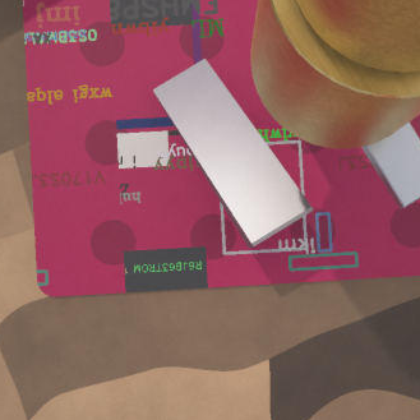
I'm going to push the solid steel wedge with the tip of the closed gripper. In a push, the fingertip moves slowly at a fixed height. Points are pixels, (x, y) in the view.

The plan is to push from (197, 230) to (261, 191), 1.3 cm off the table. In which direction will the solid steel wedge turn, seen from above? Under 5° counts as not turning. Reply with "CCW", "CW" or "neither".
CCW
